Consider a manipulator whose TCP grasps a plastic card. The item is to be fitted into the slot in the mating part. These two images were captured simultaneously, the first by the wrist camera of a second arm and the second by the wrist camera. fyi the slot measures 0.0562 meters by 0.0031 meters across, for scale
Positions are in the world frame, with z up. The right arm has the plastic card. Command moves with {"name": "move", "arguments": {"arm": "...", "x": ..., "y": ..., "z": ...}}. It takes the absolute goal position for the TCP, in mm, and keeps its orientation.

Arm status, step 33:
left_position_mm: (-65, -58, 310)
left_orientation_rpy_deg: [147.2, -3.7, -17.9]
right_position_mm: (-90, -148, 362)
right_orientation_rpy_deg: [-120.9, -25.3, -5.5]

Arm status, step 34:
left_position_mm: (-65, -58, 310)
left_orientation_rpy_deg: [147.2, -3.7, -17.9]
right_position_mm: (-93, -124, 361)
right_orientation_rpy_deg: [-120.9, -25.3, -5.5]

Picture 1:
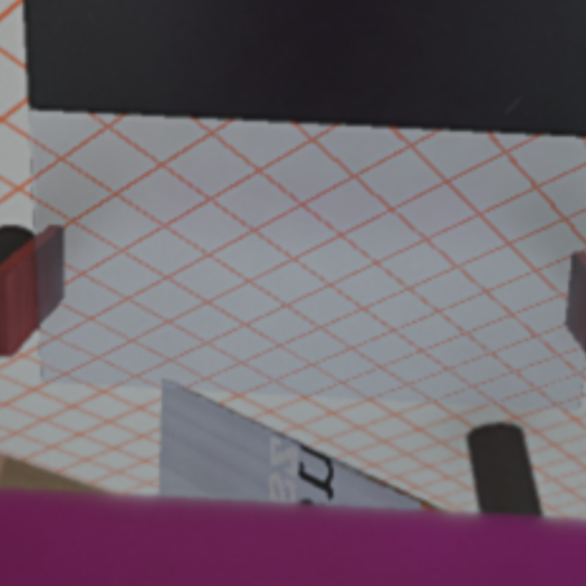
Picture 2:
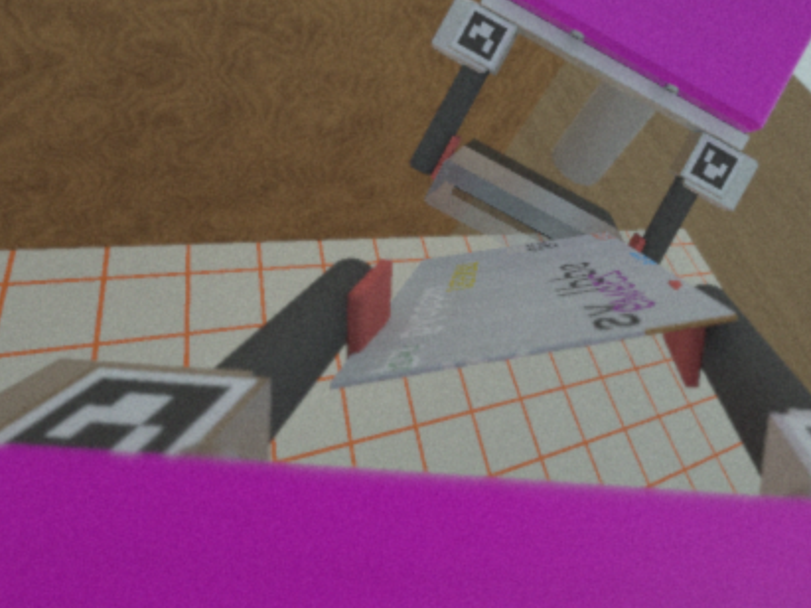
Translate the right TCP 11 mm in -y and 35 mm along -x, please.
{"name": "move", "arguments": {"arm": "right", "x": -128, "y": -135, "z": 361}}
